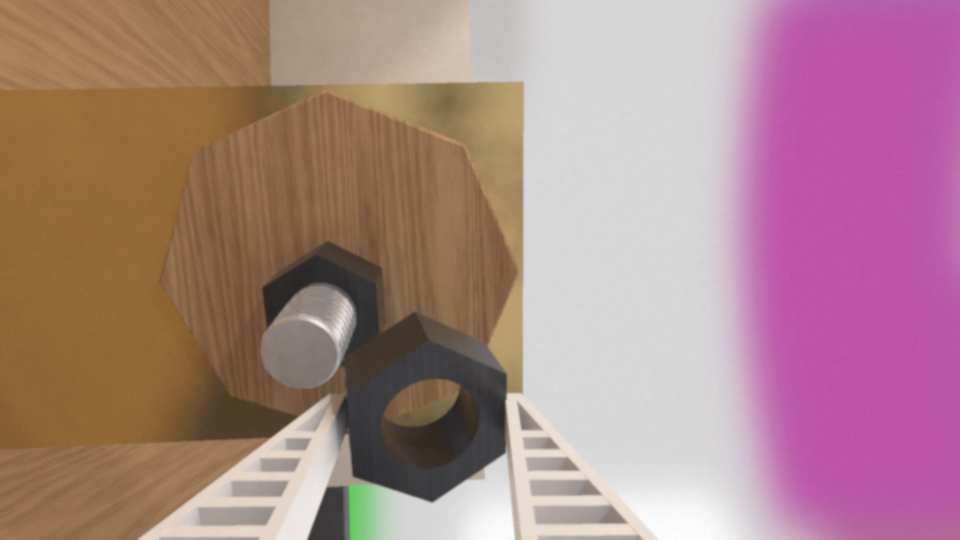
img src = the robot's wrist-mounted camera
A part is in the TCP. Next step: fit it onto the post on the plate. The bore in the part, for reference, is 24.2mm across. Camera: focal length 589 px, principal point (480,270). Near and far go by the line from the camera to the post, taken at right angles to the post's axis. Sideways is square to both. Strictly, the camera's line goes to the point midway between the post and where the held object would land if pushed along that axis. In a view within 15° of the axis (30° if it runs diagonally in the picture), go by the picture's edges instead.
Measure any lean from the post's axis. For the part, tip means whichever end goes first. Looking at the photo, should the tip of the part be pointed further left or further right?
It should be pointed further right.

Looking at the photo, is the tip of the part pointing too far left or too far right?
It's pointing too far left.

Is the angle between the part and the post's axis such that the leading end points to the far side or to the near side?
Far side

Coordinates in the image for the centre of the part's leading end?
(417,387)

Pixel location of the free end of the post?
(300,354)

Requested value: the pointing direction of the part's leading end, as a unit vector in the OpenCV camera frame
[-0.26, -0.27, 0.93]

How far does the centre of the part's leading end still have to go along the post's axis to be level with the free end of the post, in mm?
15 mm

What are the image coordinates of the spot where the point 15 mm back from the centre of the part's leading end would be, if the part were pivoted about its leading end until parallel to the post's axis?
(414,414)

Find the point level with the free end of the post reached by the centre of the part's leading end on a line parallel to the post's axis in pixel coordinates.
(419,363)
